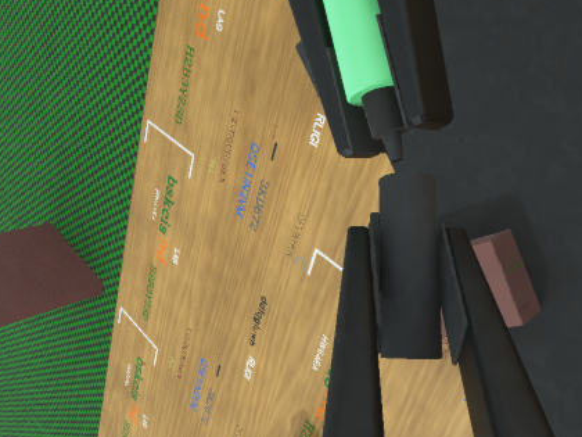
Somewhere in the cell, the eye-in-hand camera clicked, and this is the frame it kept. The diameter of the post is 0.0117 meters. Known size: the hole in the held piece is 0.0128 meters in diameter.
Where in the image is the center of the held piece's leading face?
(406, 179)
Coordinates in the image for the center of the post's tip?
(397, 160)
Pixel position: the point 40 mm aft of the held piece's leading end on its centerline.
(410, 325)
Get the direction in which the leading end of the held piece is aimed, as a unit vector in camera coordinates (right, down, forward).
[0.01, -0.96, 0.28]
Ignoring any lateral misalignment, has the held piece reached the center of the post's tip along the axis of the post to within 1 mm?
No
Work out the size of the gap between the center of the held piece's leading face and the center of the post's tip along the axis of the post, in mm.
6 mm
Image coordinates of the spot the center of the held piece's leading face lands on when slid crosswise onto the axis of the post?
(402, 179)
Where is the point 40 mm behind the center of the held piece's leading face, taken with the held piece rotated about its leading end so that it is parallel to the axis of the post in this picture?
(443, 321)
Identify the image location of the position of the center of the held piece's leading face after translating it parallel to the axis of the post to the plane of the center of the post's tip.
(402, 160)
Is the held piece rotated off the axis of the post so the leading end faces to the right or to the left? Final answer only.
Right
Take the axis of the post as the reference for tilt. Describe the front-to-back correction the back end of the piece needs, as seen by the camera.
Leaning away from the camera
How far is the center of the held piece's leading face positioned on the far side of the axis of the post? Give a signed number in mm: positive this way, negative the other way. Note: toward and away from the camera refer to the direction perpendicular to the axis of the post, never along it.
+2
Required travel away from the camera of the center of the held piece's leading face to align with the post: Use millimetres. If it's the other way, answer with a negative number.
-2
